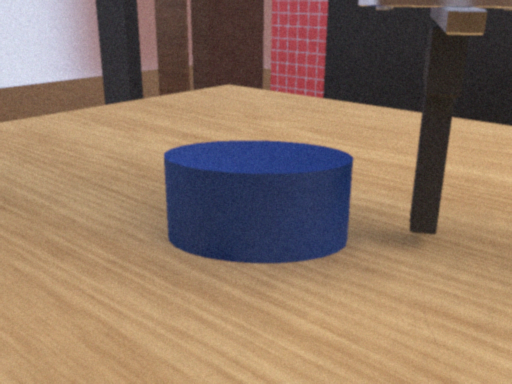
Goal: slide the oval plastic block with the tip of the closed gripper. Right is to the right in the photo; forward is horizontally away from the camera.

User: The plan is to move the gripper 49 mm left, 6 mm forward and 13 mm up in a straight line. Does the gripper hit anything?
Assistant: Yes.
